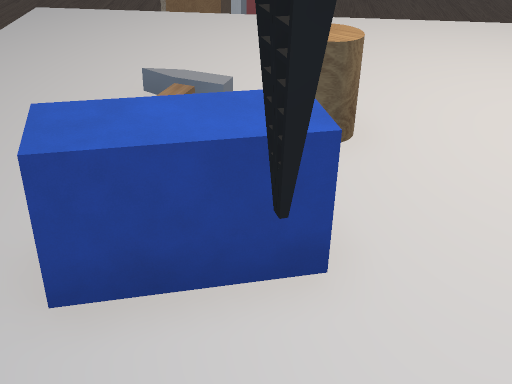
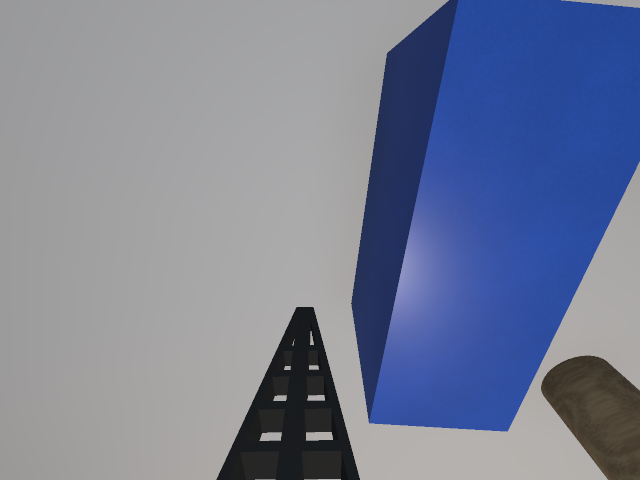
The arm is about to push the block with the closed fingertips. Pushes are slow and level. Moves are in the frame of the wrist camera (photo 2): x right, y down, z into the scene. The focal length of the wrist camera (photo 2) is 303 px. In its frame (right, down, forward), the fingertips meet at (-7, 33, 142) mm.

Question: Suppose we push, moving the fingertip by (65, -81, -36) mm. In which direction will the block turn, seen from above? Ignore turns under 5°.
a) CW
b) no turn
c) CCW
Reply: a
